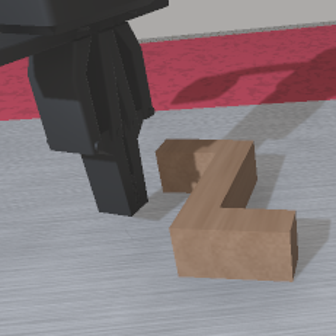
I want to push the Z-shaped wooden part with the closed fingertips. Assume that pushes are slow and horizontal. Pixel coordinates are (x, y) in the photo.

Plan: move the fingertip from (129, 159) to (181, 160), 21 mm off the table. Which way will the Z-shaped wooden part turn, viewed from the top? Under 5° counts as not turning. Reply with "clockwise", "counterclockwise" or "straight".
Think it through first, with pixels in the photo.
In the photo, it goes mostly right.
The center of mass is at (220, 200). Projected to the push's height, it's at (219, 189).
The push's line passes above the center of mass.
Pushing right, above the center of mass, turns it clockwise.
Answer: clockwise
